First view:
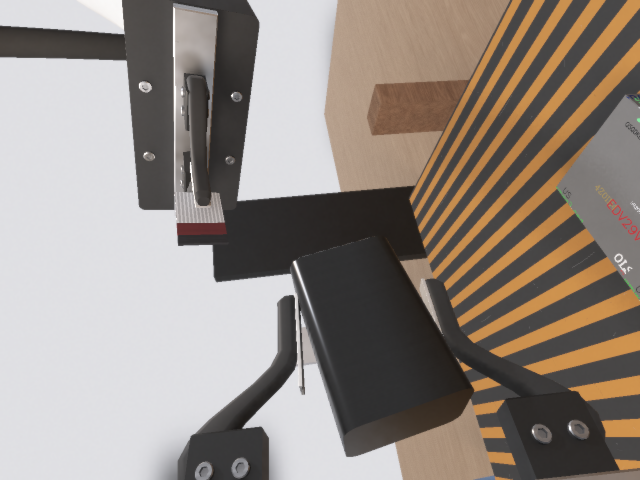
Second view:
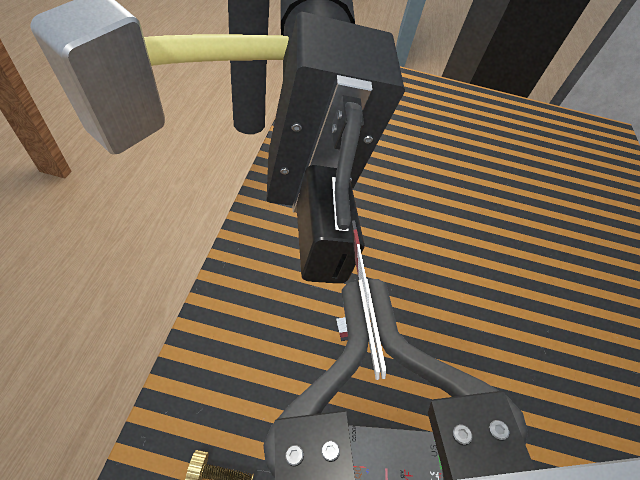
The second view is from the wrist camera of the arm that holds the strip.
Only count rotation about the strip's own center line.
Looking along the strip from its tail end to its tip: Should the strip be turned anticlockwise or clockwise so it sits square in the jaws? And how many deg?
0°
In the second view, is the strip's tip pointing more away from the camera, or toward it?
Away
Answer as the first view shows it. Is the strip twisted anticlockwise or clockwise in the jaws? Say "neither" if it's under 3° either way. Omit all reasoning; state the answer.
neither
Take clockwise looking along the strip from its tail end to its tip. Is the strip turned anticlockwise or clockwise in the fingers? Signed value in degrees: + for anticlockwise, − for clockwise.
0
